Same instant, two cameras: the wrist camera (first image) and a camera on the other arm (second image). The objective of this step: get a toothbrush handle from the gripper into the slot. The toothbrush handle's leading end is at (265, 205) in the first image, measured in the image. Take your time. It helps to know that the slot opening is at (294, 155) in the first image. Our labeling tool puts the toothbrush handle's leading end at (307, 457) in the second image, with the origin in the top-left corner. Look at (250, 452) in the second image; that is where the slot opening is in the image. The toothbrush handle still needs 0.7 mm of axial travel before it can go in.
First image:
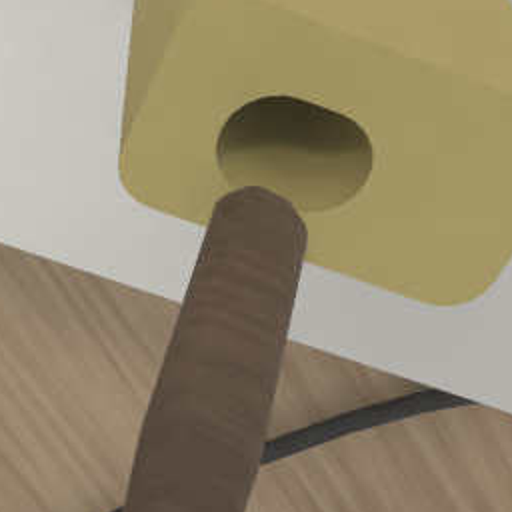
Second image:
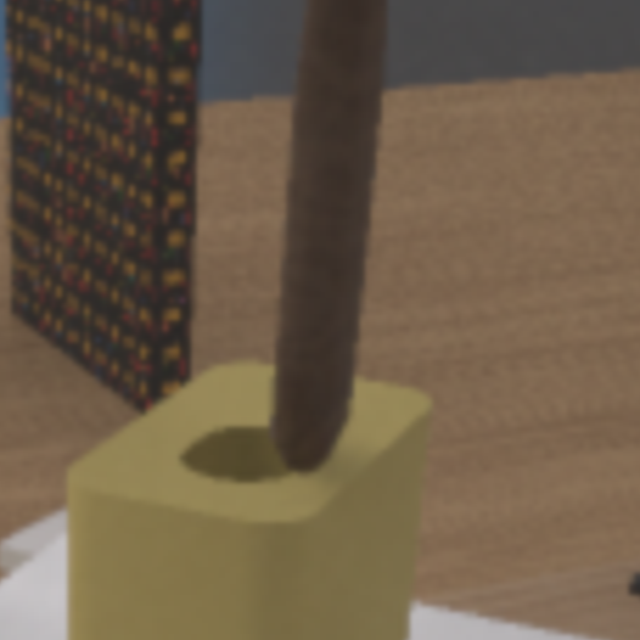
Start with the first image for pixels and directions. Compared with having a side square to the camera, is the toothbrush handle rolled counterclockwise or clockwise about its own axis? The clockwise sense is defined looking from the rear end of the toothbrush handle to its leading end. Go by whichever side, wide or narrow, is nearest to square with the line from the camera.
Clockwise
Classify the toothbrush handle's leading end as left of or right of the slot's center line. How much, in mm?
3.7 mm left
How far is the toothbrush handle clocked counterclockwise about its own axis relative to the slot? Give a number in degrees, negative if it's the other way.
-1
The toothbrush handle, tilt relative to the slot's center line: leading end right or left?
Right
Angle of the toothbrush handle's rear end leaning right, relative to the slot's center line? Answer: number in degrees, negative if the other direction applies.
-11
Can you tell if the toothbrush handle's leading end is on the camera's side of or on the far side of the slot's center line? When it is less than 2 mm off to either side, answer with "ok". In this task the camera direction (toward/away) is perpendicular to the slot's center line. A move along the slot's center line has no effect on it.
Far side
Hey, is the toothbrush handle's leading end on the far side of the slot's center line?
Yes
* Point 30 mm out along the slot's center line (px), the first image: (316, 329)
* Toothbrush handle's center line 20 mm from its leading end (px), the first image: (235, 316)
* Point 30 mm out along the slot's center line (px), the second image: (265, 156)
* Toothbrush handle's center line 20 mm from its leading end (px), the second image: (322, 277)
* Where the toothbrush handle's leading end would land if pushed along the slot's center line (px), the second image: (306, 464)
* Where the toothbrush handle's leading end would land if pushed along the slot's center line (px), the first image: (265, 202)
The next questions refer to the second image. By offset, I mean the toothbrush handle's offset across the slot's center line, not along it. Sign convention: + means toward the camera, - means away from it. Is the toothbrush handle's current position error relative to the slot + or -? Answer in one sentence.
The error is +.
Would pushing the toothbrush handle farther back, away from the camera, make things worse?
No
